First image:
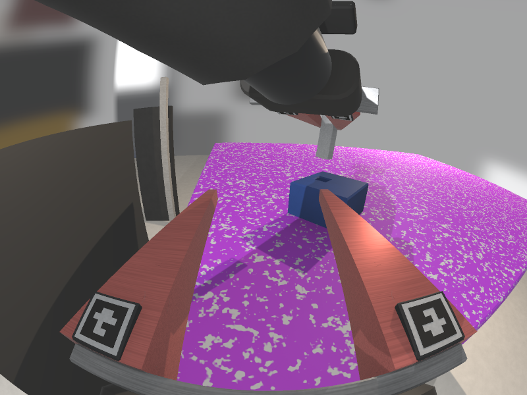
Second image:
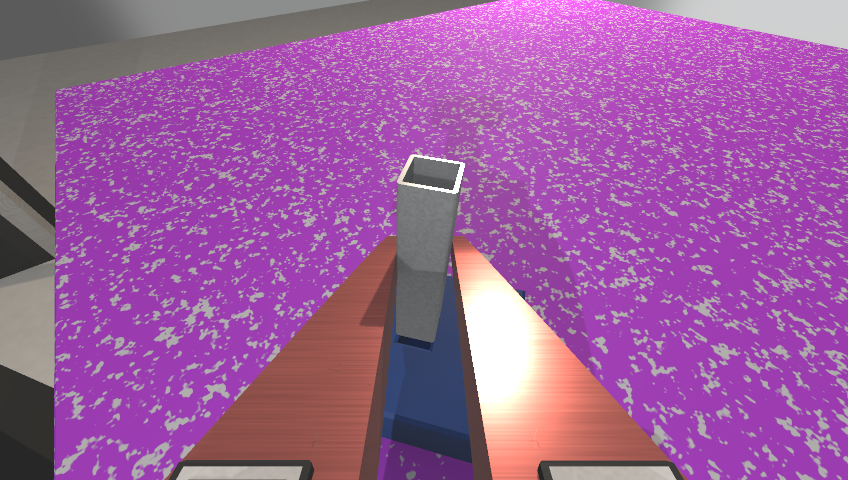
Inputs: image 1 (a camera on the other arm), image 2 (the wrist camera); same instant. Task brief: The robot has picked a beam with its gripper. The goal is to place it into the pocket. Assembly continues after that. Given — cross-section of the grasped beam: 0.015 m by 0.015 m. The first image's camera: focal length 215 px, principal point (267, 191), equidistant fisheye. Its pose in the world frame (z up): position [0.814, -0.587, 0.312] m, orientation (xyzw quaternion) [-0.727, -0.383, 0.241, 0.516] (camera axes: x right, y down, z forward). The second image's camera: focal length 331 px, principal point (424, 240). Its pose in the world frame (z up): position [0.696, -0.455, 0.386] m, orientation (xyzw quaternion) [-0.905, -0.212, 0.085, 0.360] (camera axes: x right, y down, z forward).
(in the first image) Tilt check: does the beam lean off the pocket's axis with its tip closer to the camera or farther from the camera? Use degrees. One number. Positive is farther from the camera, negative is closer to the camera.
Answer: -3
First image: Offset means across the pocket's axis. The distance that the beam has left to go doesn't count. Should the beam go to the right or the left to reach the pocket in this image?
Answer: The right
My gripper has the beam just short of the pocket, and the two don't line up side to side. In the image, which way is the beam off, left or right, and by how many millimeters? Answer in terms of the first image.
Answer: Left, 1.1 mm
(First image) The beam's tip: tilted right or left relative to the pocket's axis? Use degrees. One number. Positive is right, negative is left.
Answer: -4
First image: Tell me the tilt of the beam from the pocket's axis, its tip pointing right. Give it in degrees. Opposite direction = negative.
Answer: -4
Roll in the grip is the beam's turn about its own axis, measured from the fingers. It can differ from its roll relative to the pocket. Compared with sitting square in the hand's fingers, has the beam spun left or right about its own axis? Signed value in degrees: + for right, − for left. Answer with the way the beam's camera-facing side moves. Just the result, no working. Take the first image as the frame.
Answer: -12
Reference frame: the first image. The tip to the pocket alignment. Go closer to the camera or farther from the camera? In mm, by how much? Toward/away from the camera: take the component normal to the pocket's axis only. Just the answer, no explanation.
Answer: farther, 11.5 mm
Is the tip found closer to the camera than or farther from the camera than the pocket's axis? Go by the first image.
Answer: closer
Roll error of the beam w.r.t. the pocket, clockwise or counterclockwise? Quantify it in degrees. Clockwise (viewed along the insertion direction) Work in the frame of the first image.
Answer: counterclockwise, 2 degrees
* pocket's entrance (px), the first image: (322, 178)
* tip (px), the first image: (323, 157)
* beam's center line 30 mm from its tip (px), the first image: (328, 131)
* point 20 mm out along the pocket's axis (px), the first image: (324, 162)
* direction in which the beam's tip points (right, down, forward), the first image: [-0.13, 0.94, 0.33]
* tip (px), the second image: (419, 322)
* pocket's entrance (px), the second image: (417, 330)
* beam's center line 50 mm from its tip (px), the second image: (427, 225)
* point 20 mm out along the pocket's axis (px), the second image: (416, 307)
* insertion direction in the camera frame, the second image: [0.00, 0.69, 0.73]
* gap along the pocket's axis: 28.0 mm
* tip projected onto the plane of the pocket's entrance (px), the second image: (419, 353)
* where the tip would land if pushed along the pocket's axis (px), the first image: (321, 181)
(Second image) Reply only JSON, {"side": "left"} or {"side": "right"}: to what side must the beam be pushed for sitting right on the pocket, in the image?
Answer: {"side": "left"}
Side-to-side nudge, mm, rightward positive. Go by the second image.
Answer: -0.8 mm
